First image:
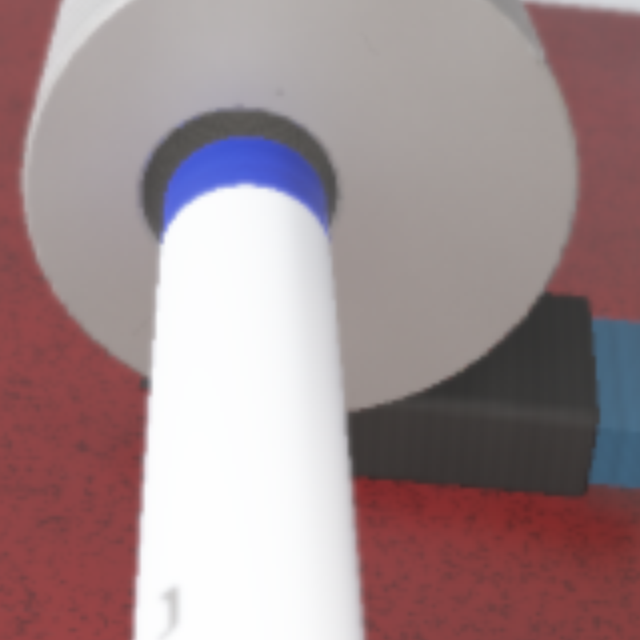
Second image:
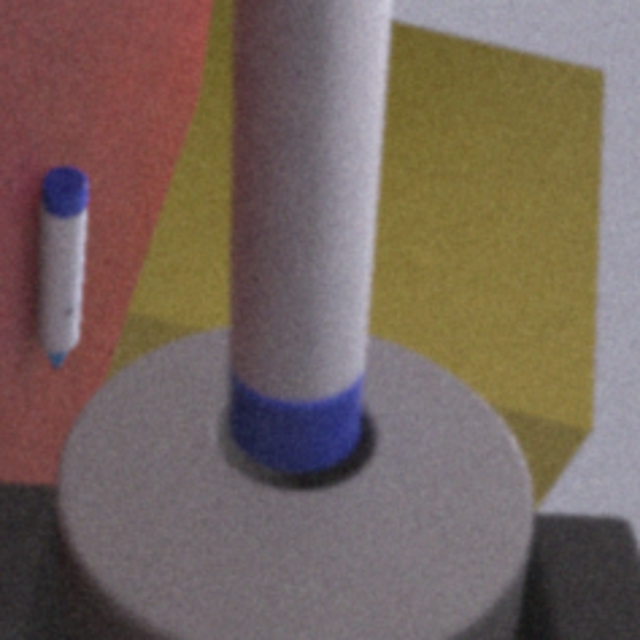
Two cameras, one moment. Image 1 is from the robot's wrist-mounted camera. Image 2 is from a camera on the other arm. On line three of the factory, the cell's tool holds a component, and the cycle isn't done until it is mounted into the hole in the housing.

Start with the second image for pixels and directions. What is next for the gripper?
It's lined up and straight, so slide it straight in.
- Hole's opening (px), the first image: (239, 198)
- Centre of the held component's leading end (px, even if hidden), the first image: (245, 201)
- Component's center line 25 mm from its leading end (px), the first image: (247, 375)
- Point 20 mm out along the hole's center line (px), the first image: (239, 330)
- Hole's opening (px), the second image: (295, 429)
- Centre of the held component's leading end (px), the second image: (292, 431)
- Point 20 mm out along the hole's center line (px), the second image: (304, 261)
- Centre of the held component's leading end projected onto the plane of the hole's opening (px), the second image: (292, 433)
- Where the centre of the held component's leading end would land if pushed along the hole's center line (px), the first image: (245, 200)
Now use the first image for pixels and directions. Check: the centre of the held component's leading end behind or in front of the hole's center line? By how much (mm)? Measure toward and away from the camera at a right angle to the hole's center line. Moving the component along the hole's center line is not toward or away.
0.2 mm behind
